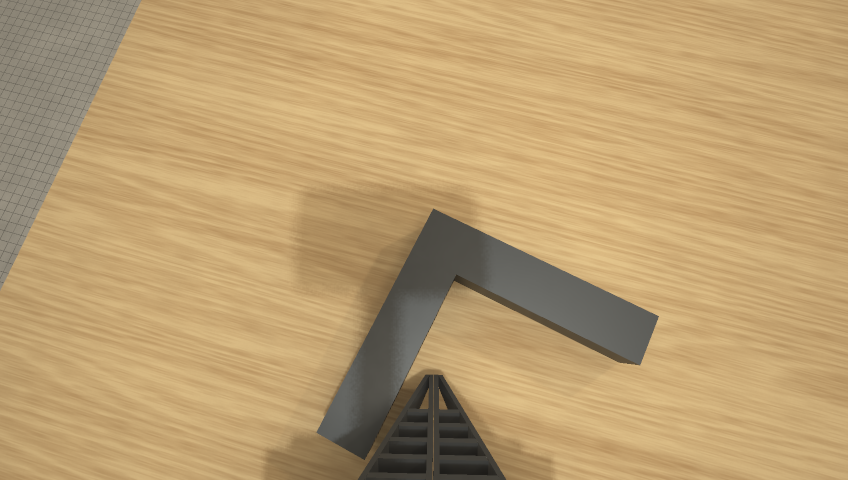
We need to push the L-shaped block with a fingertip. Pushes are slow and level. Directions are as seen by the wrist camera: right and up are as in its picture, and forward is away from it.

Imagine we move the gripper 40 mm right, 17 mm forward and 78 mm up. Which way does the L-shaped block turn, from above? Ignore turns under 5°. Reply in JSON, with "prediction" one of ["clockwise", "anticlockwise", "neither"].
{"prediction": "neither"}

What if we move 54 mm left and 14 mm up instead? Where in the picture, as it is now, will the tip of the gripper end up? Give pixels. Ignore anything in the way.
[303, 346]

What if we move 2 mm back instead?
[434, 382]

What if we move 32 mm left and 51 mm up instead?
[356, 257]
